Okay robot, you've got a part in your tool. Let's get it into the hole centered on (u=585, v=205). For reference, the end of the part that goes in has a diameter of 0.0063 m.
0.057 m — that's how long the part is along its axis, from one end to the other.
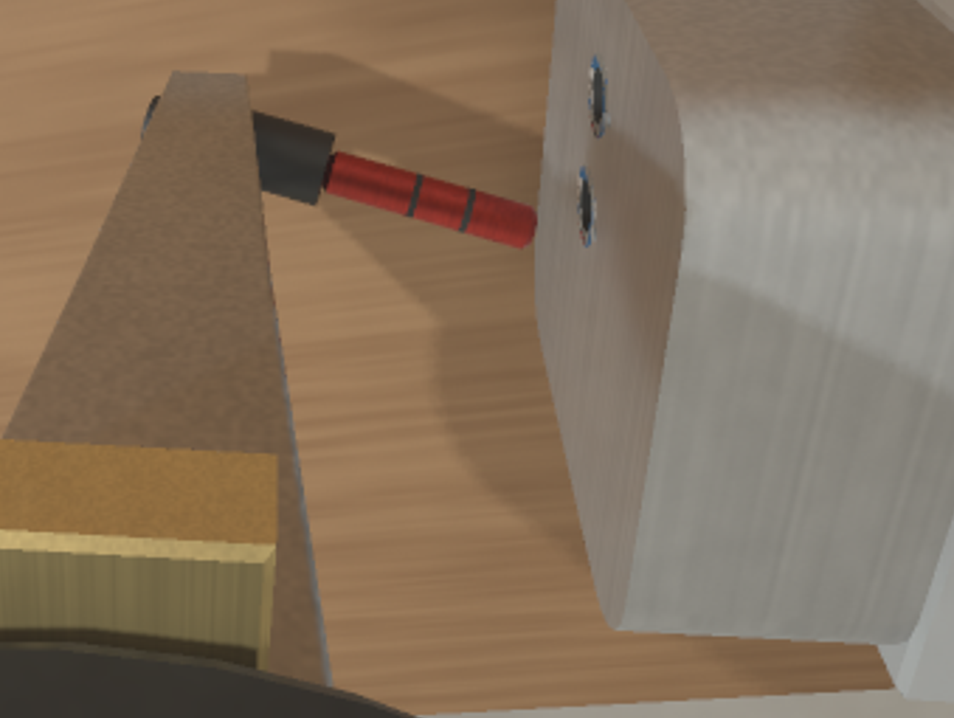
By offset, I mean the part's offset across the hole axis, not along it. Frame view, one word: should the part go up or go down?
up

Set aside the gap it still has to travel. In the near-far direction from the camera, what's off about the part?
It's too far from the camera.

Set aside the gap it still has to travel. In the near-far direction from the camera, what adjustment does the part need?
Move it nearer the camera.

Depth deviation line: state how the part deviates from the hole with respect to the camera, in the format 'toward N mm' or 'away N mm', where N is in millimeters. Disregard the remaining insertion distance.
away 6.5 mm

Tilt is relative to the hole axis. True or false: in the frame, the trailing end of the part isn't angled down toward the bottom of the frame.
True
